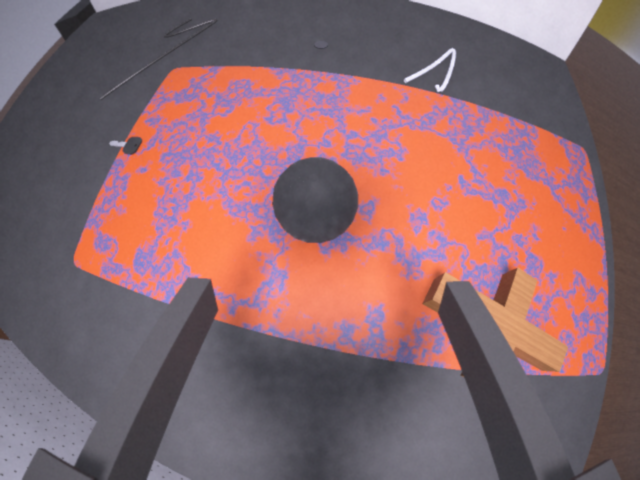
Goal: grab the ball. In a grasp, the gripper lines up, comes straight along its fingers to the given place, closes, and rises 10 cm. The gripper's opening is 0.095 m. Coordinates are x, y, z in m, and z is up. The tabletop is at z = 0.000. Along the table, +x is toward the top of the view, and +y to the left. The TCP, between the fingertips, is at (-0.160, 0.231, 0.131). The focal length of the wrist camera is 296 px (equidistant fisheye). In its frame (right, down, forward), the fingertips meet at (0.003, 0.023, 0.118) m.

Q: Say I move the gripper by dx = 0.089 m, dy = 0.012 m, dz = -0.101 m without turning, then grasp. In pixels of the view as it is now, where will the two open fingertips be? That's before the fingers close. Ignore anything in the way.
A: (256, 205) and (369, 206)

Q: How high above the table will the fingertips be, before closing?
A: 0.030 m

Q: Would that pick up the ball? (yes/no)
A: yes
